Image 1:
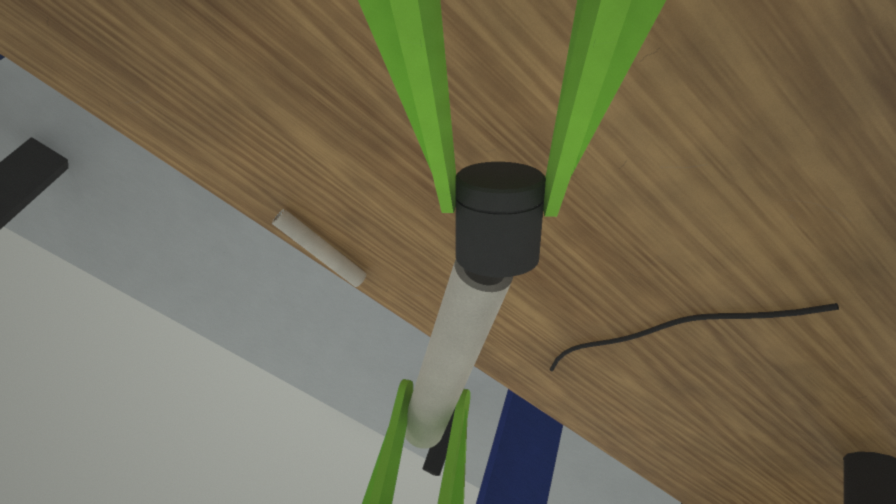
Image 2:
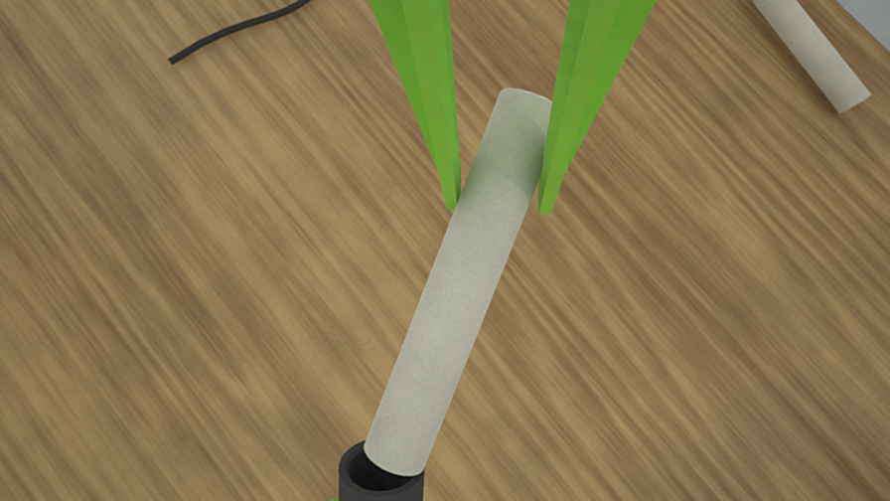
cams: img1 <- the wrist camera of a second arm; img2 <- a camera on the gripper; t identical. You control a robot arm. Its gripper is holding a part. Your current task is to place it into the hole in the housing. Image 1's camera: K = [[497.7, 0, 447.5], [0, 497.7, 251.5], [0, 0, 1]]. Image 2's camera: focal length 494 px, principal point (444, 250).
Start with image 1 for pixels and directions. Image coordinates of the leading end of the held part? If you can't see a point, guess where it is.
(484, 269)

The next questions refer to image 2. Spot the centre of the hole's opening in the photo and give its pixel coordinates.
(382, 464)

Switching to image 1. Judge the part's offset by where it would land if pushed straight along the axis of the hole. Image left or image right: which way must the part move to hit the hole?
Image right

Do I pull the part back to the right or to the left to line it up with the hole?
right

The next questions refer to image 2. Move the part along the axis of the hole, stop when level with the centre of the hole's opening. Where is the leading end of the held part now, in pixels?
(394, 468)

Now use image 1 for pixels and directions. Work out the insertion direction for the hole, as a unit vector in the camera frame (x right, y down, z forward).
[-0.01, -0.89, -0.47]

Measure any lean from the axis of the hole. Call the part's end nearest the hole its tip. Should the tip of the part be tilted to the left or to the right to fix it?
The tip should be tilted to the left.

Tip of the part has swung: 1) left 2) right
2

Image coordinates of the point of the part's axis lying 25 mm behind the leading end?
(465, 318)

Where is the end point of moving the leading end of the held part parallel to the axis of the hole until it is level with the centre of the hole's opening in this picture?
(484, 256)

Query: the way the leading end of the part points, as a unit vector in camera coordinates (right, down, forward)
[0.21, -0.70, -0.68]

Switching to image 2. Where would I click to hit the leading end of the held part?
(394, 455)

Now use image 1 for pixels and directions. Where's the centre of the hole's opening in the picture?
(497, 256)

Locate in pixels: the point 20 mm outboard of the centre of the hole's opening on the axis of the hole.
(495, 310)

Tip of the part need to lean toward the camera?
No

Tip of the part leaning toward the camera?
Yes

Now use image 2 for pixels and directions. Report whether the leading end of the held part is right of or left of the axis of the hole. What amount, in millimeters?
Right, 4 mm

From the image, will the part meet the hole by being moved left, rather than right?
Yes

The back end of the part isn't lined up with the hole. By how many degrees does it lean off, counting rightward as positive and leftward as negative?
+19°

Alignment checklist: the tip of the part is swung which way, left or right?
left
